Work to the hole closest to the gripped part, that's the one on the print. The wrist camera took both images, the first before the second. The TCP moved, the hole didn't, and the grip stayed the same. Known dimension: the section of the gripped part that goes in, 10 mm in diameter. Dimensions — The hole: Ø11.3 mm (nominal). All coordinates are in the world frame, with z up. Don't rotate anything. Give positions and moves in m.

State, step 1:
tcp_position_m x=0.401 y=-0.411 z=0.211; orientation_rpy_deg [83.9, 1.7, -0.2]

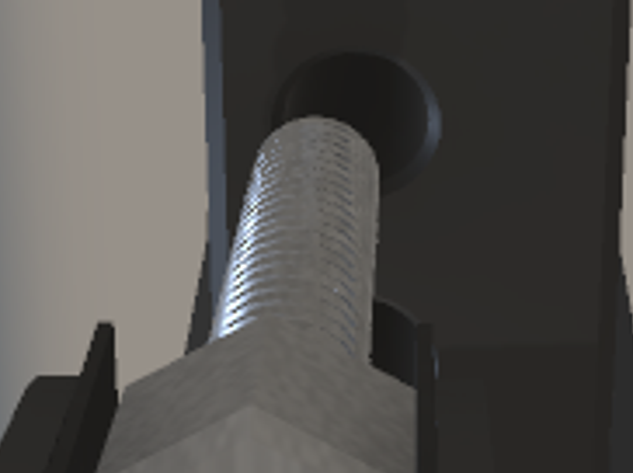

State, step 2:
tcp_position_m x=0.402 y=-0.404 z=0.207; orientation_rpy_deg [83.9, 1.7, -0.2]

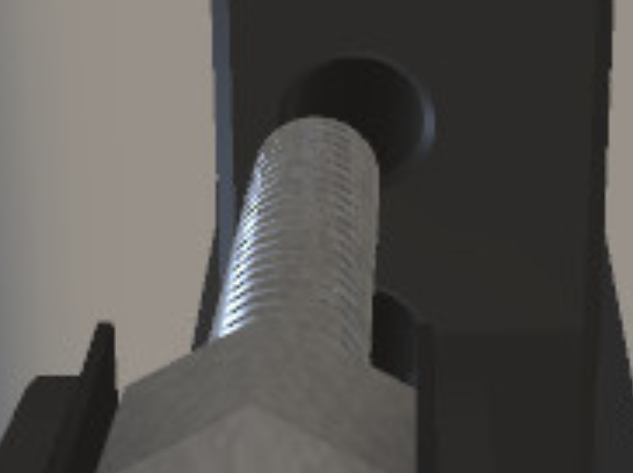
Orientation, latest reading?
[83.9, 1.7, -0.2]
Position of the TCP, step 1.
x=0.401 y=-0.411 z=0.211
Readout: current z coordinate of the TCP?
0.207 m
